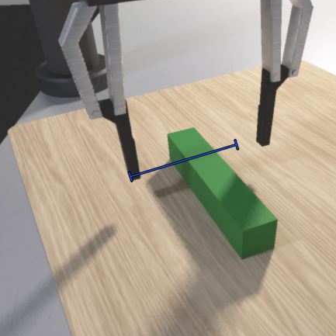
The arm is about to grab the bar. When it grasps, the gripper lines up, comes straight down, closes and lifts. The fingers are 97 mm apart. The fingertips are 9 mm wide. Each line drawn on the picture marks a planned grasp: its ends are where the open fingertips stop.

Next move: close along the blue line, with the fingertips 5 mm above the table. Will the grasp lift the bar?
Yes.
